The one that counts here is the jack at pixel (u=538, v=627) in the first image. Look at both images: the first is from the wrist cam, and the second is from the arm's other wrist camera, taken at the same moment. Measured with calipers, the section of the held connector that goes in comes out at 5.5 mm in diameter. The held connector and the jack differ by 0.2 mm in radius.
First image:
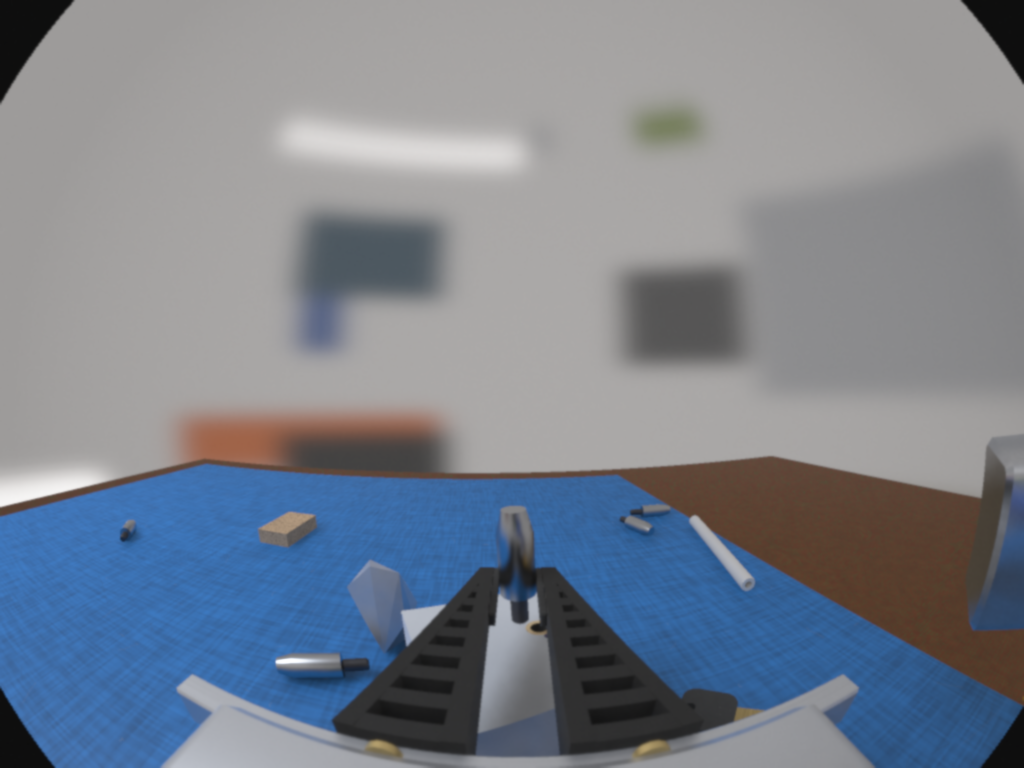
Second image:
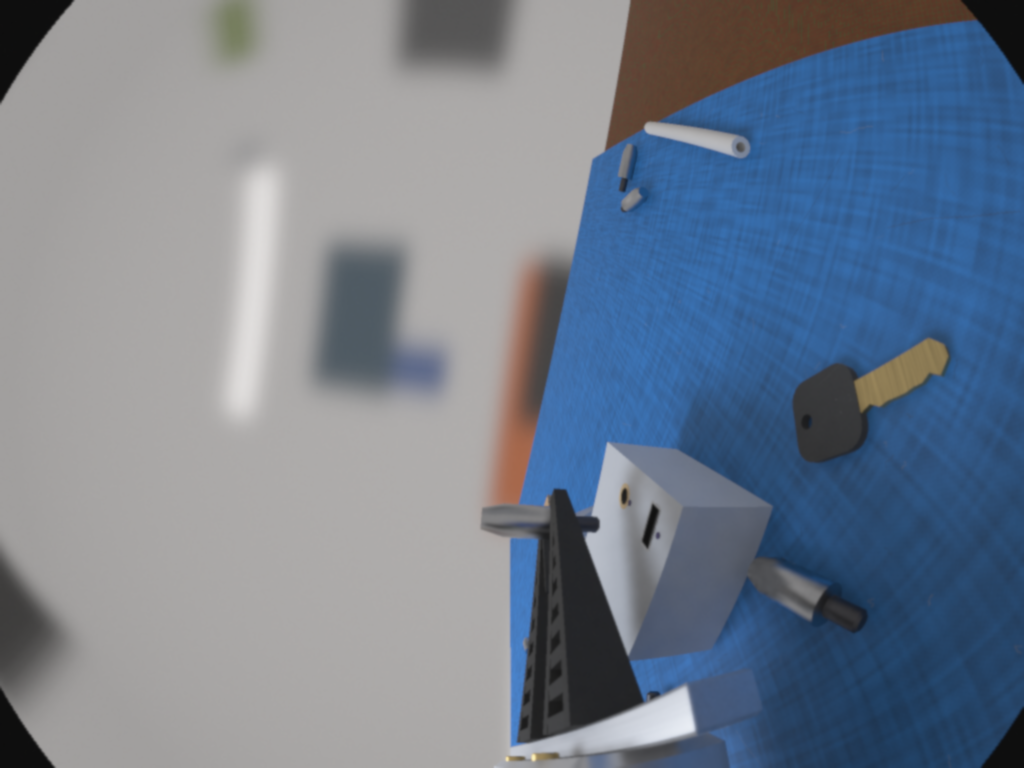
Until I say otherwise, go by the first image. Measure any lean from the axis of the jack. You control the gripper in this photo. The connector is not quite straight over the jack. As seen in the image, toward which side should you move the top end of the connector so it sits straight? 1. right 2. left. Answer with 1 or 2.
1
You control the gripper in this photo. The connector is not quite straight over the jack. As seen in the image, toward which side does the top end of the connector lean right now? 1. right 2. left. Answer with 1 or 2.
2
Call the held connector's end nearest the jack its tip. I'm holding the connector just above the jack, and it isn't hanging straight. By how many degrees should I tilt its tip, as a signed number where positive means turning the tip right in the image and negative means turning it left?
-3.2°
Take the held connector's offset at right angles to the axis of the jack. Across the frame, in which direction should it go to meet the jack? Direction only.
right
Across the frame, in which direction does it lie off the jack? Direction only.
left
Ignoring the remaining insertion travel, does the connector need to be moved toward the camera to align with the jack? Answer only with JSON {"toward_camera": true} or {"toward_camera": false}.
{"toward_camera": false}
